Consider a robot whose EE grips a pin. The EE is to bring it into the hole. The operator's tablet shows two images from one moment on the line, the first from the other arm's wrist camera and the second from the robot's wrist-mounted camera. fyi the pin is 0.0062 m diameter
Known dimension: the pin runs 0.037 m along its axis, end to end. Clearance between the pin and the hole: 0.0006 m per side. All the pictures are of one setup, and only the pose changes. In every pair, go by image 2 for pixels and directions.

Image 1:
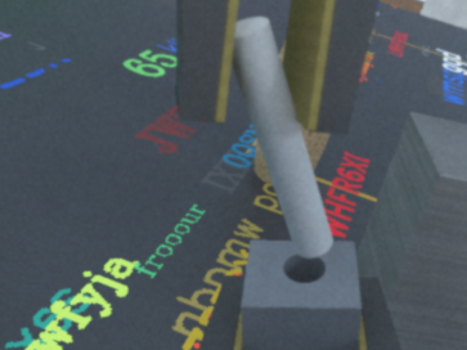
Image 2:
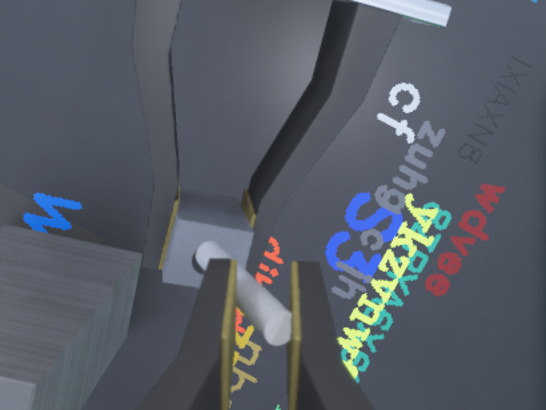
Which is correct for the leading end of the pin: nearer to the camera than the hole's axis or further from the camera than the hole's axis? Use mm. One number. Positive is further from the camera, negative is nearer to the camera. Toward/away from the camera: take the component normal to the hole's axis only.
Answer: -5.1
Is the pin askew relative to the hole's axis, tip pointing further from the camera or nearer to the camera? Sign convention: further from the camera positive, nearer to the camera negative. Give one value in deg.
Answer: -4
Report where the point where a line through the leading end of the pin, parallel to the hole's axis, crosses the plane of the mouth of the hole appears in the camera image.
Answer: (205, 240)

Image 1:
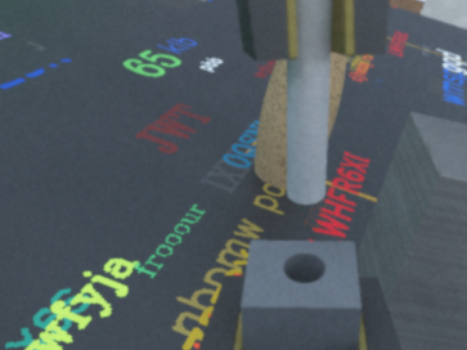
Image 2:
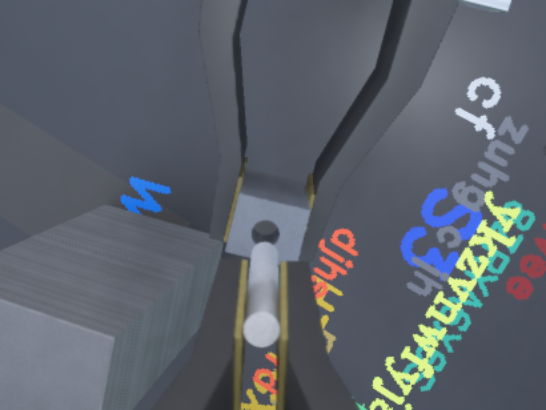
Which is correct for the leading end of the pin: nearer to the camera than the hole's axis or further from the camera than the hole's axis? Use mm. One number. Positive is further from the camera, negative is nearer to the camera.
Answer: 0.0
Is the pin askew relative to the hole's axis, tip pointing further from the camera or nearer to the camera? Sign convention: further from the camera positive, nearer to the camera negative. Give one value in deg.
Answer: 0
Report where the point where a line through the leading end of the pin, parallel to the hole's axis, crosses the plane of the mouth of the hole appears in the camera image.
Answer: (265, 234)

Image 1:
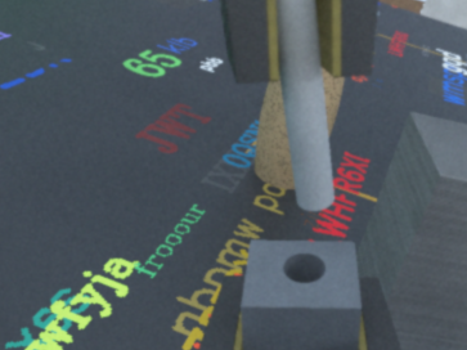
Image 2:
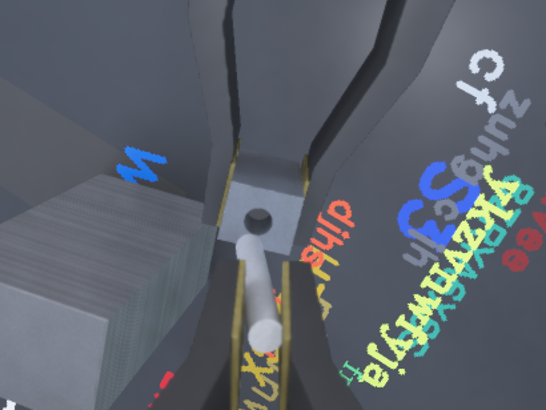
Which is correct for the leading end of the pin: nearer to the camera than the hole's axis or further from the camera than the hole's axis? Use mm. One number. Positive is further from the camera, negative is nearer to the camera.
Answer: 0.8
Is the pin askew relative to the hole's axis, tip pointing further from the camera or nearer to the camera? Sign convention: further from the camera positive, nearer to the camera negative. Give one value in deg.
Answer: 1
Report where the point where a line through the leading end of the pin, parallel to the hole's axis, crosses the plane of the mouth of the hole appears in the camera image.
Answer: (251, 224)

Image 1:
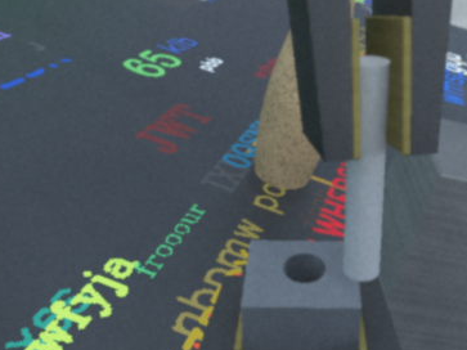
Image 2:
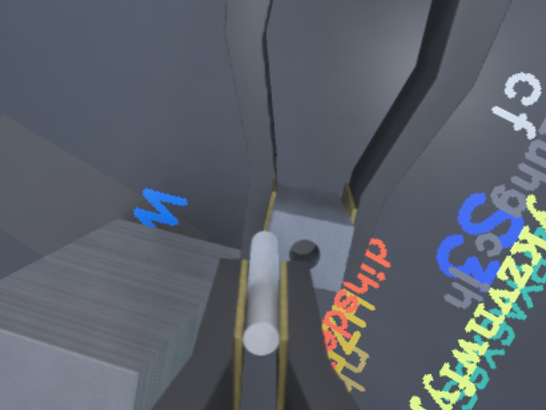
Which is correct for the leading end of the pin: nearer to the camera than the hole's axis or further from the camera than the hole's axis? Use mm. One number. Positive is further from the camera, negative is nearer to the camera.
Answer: -3.6
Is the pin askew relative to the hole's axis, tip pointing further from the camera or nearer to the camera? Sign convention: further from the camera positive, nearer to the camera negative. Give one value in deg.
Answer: -7
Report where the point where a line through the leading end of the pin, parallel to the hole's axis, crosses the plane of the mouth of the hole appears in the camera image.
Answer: (264, 242)

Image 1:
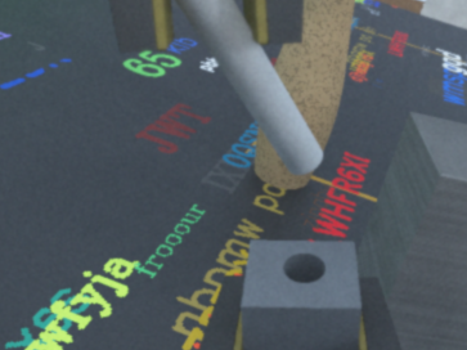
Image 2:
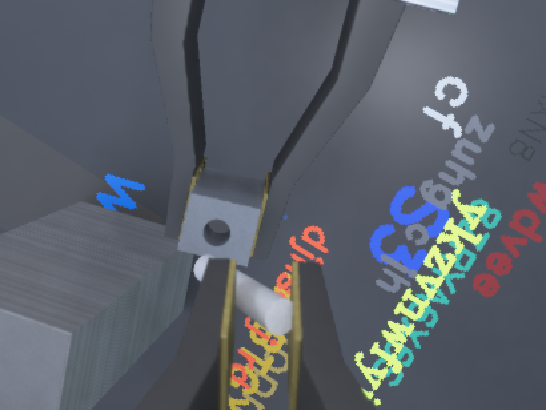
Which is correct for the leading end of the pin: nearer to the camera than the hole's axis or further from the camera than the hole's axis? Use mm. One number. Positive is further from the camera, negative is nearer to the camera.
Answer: 1.5
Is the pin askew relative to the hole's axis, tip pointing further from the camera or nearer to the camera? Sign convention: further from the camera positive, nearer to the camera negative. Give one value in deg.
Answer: 16
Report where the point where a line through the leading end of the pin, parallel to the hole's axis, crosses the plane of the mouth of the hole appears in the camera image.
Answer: (216, 238)
